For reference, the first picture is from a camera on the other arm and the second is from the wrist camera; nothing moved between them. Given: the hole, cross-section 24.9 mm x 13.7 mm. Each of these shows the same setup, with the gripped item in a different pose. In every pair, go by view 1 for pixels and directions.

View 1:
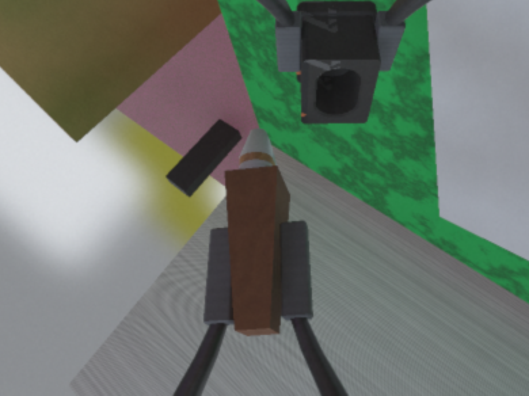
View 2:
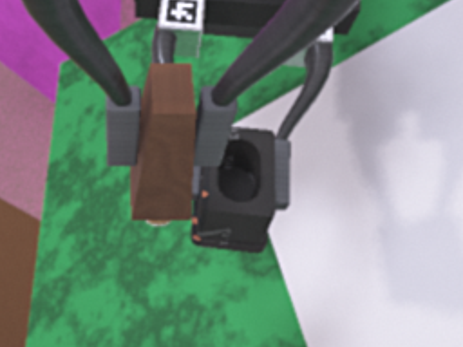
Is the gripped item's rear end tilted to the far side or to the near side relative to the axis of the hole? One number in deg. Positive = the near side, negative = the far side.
-2
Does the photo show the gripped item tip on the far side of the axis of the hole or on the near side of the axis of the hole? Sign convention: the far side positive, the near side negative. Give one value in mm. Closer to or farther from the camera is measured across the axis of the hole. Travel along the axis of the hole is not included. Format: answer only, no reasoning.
20.1

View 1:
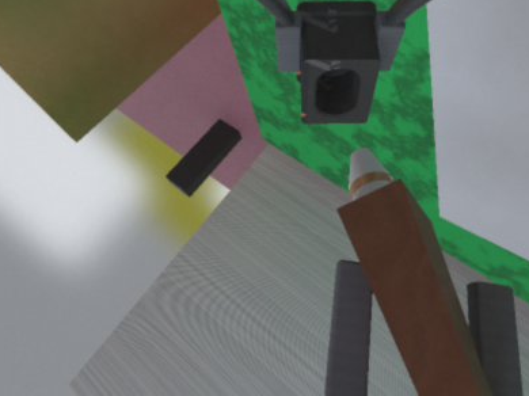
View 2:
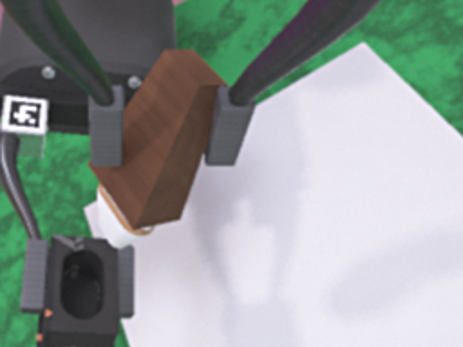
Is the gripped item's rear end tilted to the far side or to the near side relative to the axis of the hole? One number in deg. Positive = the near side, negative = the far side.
9
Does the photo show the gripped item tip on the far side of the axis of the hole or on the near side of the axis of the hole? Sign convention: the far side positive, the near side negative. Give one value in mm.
-2.3

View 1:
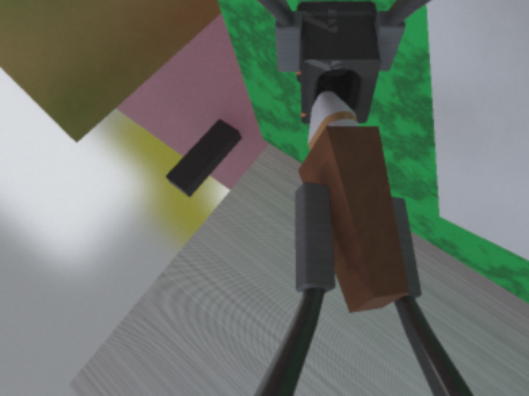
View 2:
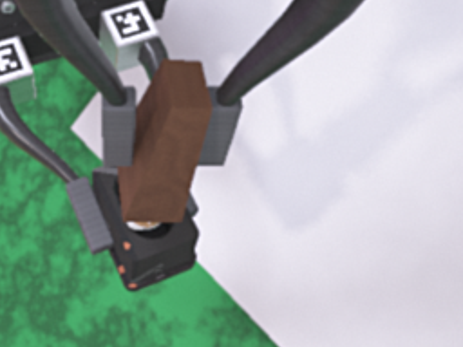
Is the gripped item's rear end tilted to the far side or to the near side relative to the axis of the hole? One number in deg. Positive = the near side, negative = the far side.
-1
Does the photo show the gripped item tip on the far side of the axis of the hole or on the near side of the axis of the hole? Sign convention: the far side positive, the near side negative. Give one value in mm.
2.3
